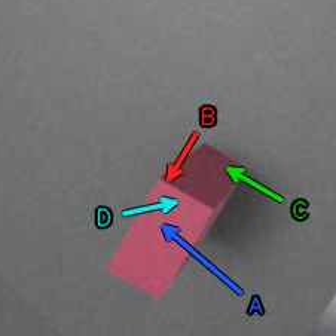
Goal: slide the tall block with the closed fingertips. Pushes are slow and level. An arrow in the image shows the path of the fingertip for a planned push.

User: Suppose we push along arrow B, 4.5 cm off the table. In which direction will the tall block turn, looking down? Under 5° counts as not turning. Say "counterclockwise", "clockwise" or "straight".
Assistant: counterclockwise
